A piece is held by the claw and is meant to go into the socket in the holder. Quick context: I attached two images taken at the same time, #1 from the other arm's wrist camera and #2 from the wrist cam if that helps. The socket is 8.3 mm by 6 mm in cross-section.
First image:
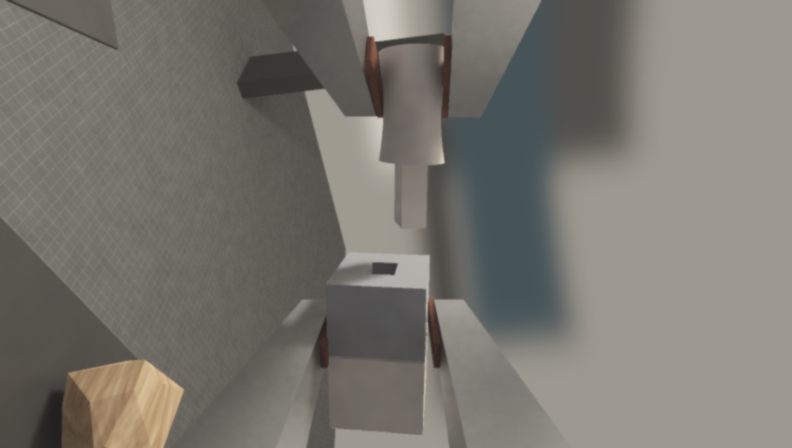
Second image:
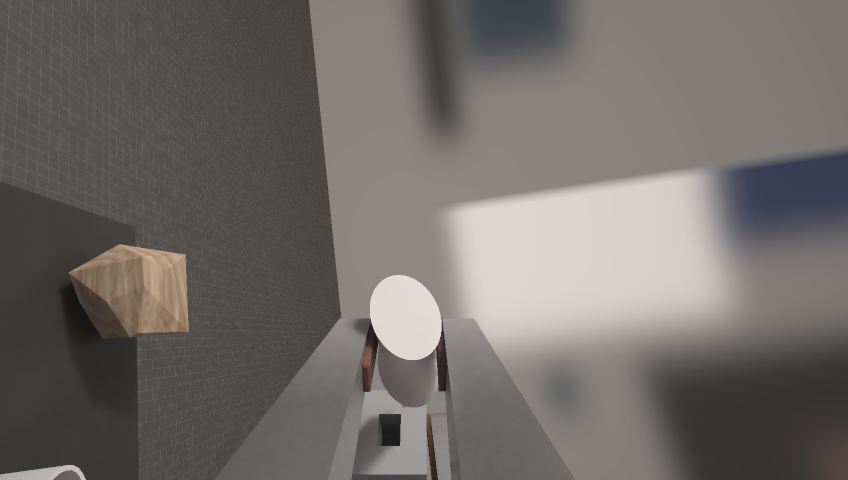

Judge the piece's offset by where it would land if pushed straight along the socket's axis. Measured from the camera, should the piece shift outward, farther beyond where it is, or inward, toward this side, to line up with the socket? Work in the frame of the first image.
Inward
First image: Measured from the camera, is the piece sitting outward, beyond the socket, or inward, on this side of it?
Outward
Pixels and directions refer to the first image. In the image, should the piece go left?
Yes
